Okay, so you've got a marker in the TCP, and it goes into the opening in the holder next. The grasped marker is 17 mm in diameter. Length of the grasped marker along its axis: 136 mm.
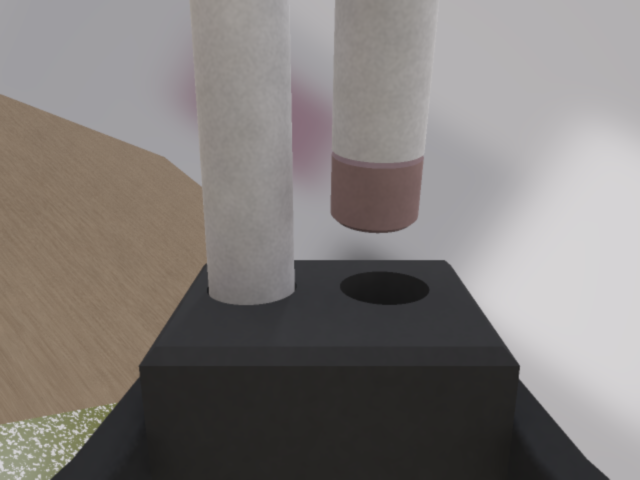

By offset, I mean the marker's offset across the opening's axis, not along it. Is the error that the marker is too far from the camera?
Yes
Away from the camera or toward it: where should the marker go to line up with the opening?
Toward it
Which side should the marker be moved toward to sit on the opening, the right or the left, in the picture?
right
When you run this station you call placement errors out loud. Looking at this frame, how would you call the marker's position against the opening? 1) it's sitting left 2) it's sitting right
1
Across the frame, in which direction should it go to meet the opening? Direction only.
right
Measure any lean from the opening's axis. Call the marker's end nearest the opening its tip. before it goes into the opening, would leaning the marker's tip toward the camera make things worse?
no
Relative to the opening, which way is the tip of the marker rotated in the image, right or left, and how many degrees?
Left, 2 degrees
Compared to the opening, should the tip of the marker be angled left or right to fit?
Right.
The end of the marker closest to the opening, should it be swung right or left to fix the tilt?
It should be swung right.
